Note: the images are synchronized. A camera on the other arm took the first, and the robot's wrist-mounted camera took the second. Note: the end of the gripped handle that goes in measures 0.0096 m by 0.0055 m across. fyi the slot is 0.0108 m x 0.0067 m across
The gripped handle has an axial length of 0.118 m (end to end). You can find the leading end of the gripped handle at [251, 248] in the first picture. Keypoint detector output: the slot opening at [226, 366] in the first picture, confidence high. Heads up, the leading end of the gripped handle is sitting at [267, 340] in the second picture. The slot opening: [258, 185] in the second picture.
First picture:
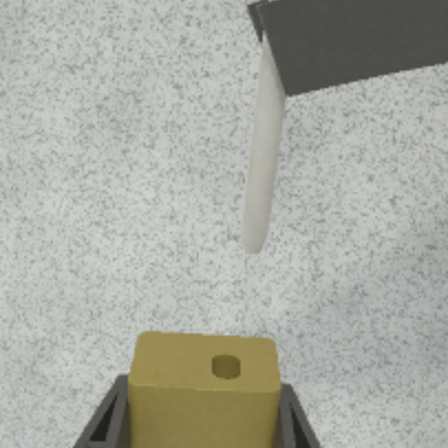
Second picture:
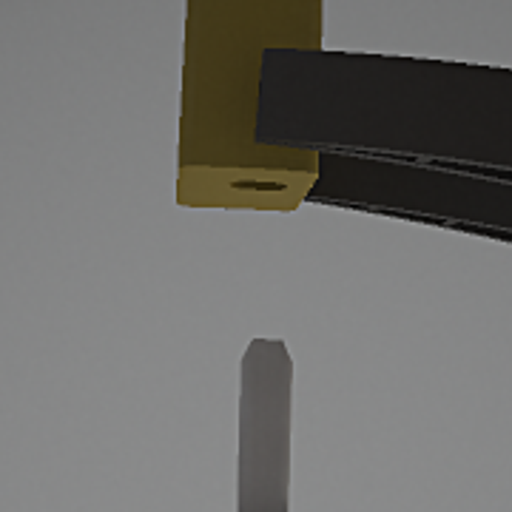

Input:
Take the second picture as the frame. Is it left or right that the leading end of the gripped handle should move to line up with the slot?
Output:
left

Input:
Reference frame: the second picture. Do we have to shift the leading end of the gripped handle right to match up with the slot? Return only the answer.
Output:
no

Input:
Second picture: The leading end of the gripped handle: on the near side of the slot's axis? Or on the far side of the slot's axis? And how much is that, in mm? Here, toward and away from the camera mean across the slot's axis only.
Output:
near side, 3 mm

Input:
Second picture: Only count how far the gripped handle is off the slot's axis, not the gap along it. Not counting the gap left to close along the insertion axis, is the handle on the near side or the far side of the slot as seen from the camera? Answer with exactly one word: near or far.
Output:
near

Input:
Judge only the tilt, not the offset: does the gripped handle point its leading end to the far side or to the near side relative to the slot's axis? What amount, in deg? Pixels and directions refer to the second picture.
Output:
far side, 2 degrees

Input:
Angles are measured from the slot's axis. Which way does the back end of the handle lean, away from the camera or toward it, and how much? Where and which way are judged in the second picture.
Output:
Toward the camera, 2 degrees.
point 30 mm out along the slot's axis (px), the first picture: [235, 243]
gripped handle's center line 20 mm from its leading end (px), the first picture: [263, 155]
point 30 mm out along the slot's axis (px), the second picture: [252, 341]
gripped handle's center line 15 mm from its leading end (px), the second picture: [265, 421]
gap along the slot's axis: 30 mm
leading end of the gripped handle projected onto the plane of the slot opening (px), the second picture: [273, 182]
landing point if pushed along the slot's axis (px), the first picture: [240, 372]
